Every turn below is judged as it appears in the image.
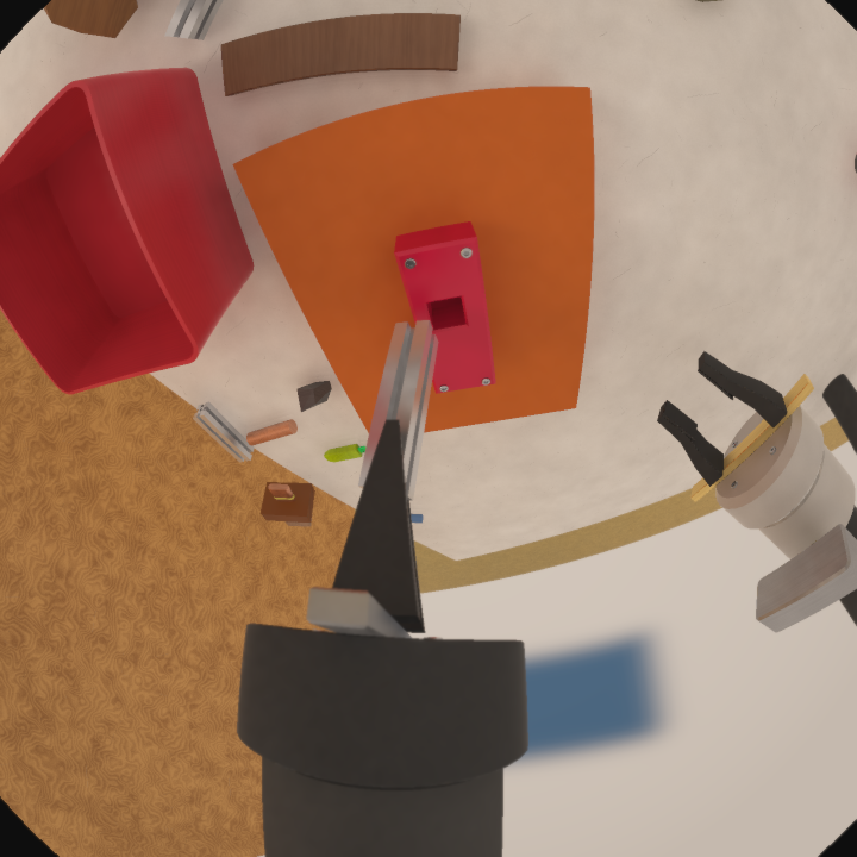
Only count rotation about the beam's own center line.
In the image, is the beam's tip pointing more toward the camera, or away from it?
Away
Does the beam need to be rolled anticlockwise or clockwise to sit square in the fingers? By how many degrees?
13° clockwise
